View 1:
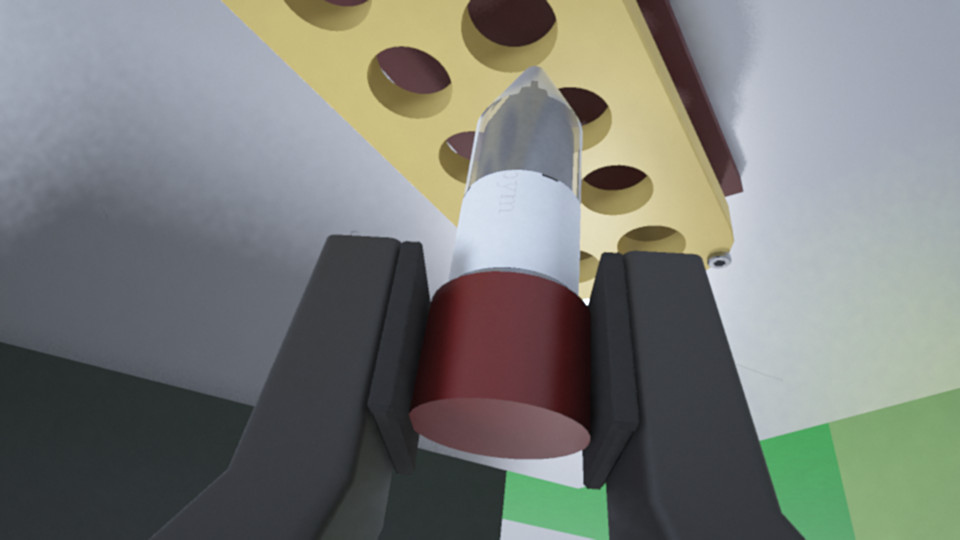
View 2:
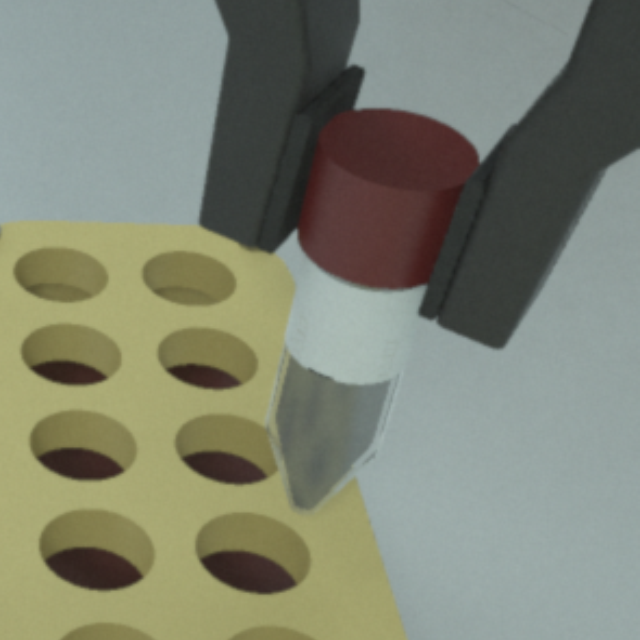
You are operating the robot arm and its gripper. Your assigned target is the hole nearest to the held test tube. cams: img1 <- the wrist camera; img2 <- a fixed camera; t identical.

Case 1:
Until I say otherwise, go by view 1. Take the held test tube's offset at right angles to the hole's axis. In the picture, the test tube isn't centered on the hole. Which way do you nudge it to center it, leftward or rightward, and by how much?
Leftward, 5.1 mm
